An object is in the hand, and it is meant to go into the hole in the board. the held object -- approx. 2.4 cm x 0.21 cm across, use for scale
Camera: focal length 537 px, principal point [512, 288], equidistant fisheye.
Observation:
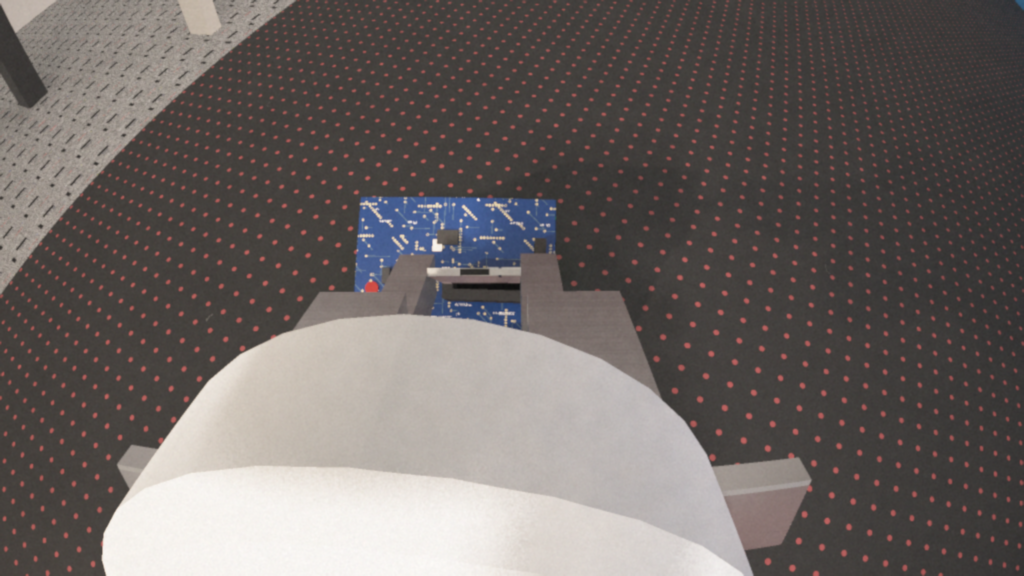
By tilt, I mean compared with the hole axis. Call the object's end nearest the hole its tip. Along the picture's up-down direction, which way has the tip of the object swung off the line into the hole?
Upward
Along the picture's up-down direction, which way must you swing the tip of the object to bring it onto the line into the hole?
Downward
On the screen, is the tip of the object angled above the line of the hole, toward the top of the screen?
Yes
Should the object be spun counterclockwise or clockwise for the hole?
Clockwise
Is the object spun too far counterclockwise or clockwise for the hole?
Counterclockwise
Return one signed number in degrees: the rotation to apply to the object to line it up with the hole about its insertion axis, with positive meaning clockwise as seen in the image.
2
